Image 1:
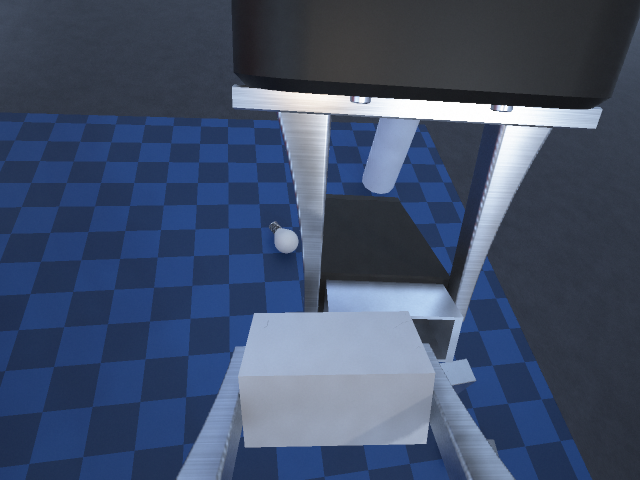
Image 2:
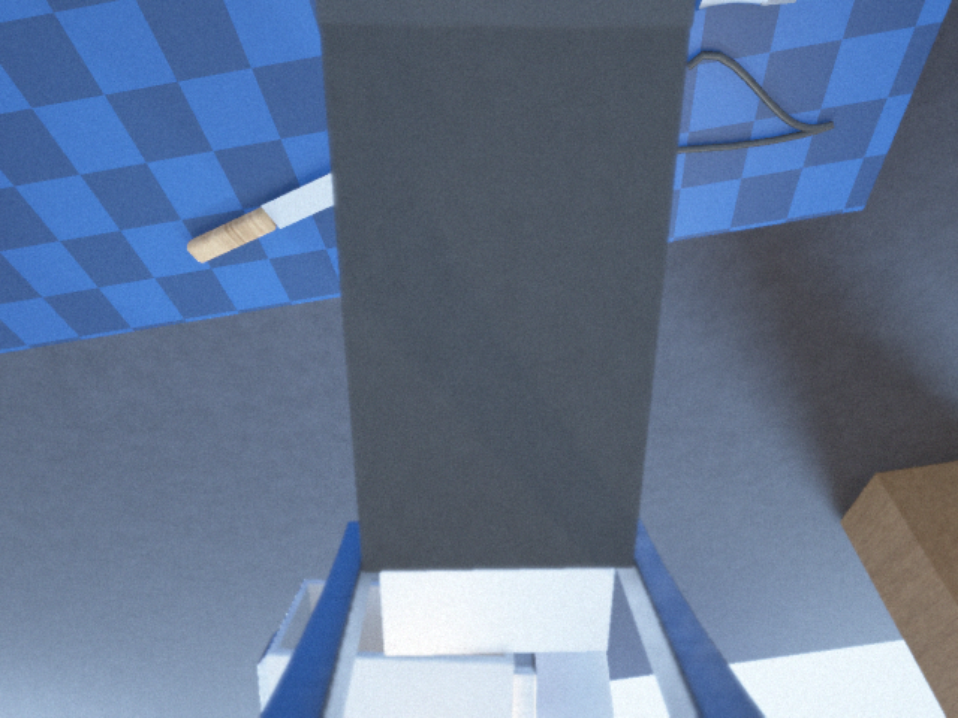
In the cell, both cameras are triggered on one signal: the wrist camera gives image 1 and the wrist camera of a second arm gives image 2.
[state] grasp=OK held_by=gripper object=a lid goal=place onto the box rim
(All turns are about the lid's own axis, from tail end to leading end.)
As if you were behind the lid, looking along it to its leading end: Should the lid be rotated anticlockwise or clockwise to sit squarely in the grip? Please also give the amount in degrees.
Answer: 0°
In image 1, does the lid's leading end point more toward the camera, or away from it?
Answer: away
